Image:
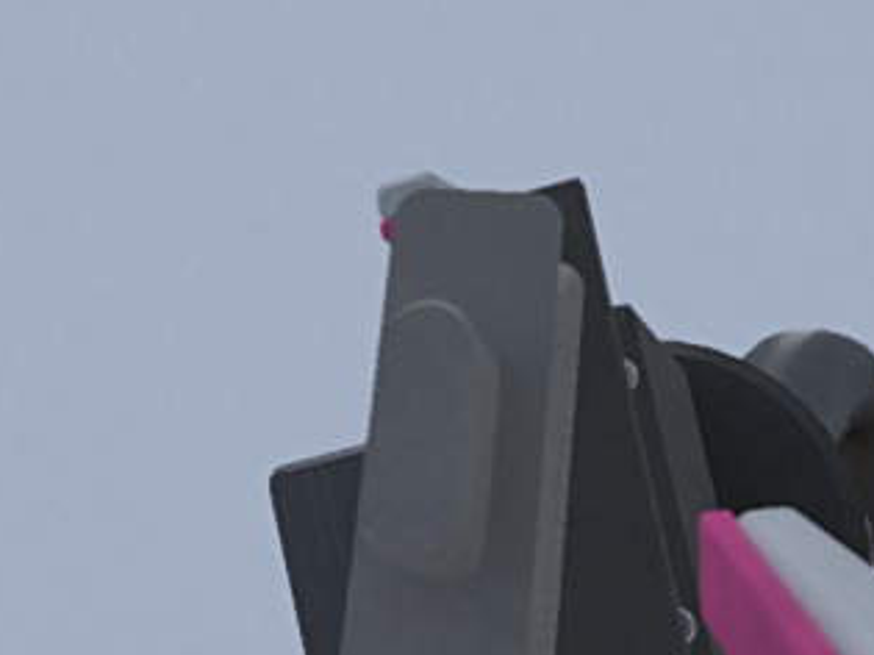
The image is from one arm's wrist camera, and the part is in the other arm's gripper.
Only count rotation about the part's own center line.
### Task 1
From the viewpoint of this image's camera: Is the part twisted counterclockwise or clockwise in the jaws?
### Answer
Clockwise

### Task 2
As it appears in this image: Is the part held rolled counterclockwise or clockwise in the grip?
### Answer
Clockwise
